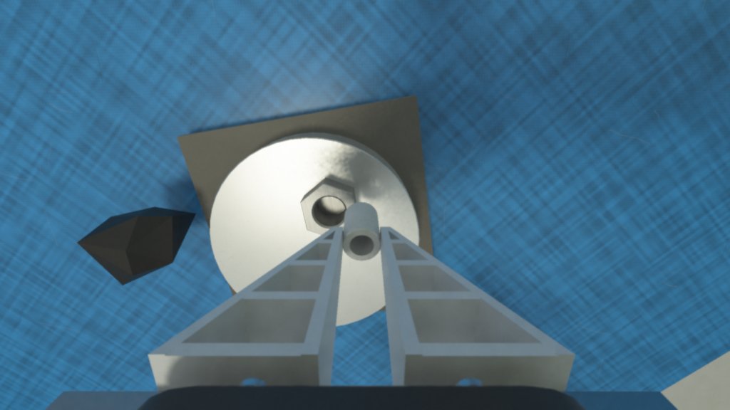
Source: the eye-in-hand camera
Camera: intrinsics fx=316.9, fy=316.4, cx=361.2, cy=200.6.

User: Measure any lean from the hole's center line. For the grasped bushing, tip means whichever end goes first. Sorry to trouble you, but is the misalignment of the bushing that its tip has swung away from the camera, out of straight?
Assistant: No

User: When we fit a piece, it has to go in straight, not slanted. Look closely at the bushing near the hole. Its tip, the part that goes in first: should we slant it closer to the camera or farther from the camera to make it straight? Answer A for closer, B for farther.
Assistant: B

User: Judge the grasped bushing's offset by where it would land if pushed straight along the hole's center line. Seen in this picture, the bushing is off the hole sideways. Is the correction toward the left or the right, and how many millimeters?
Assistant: Toward the left, 15 mm

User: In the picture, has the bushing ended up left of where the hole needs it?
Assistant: No

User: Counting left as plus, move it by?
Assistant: 15 mm

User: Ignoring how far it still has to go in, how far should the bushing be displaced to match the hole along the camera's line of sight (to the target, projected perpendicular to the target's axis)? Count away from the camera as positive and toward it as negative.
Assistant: +7 mm

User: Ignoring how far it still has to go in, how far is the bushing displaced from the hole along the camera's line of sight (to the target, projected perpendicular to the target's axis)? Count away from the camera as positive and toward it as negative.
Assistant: -7 mm

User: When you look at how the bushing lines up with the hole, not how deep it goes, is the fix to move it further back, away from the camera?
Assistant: Yes
